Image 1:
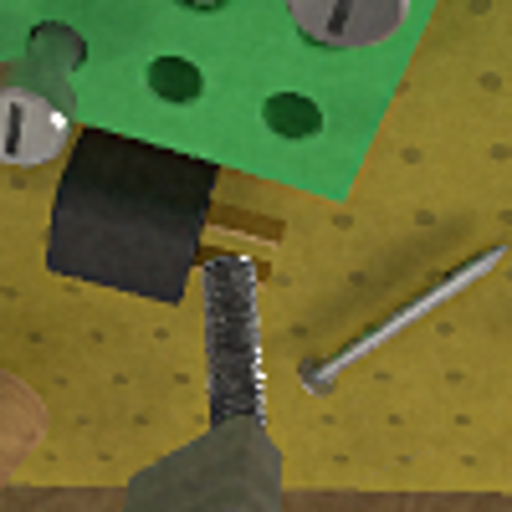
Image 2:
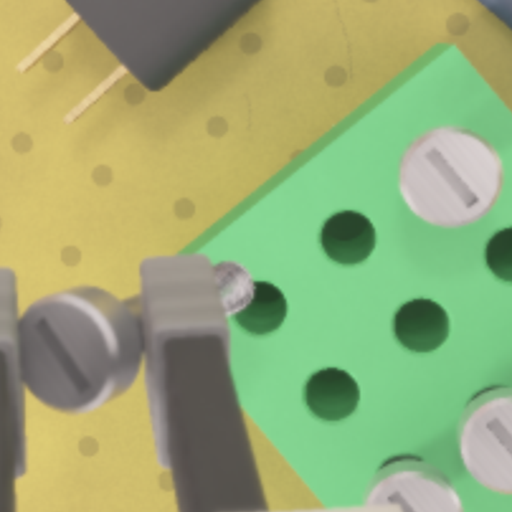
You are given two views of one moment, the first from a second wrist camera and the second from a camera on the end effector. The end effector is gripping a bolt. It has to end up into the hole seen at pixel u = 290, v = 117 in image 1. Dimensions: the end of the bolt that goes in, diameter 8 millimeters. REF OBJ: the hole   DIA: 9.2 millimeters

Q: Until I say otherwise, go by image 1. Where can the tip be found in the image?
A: (228, 266)

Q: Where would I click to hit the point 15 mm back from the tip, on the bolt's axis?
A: (234, 361)

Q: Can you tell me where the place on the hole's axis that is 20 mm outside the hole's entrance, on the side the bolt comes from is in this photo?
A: (265, 205)

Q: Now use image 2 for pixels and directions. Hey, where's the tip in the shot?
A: (231, 285)

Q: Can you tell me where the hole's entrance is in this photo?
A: (259, 308)

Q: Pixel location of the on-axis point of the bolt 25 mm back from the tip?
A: (156, 316)

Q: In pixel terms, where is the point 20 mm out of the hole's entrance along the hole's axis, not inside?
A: (256, 331)

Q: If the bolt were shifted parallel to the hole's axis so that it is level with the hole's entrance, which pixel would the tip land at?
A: (238, 260)

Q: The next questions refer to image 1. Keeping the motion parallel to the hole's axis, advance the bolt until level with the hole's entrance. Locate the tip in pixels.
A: (261, 151)

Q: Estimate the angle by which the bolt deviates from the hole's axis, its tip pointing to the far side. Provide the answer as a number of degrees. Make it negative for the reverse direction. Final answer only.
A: -14

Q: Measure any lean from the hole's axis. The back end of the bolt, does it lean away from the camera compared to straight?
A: Yes

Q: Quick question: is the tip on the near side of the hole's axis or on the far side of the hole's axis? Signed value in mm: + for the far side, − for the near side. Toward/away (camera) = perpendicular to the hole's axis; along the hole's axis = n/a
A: 8

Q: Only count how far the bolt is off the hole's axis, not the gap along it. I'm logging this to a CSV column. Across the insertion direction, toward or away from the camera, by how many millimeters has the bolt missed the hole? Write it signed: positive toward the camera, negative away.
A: -8

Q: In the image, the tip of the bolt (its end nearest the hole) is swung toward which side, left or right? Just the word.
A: left

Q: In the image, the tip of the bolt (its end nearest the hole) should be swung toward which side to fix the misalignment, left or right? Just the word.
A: right

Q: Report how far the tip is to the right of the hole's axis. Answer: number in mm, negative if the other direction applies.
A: -3

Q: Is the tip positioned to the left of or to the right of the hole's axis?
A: left
